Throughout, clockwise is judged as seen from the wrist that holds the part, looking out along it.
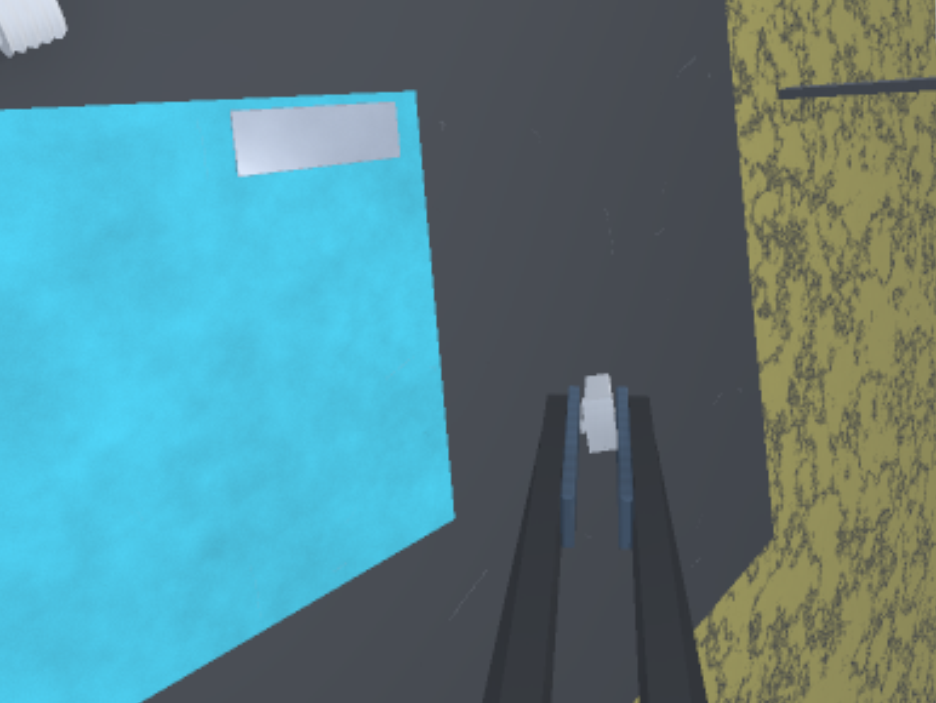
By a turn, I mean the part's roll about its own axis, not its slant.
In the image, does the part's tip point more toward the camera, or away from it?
away

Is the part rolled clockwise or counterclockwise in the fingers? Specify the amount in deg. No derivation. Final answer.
9 degrees counterclockwise
